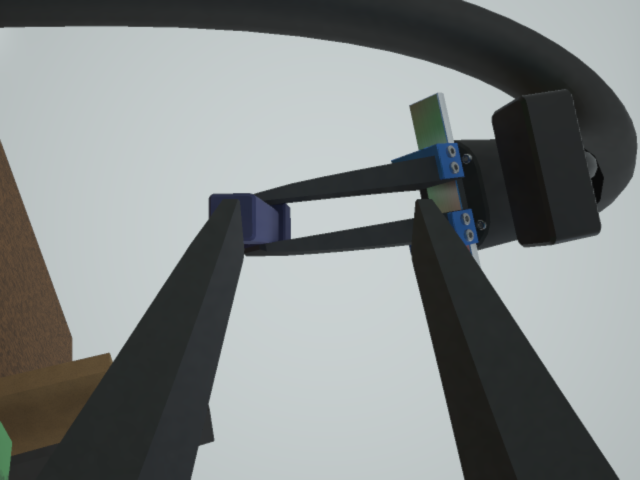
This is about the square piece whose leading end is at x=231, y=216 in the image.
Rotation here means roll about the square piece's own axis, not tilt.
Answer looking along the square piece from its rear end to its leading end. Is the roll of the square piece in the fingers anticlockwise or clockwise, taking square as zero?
anticlockwise

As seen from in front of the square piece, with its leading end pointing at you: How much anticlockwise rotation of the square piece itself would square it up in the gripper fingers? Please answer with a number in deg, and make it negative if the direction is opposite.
11

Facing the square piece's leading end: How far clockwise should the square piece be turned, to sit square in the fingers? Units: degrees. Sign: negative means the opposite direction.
-11
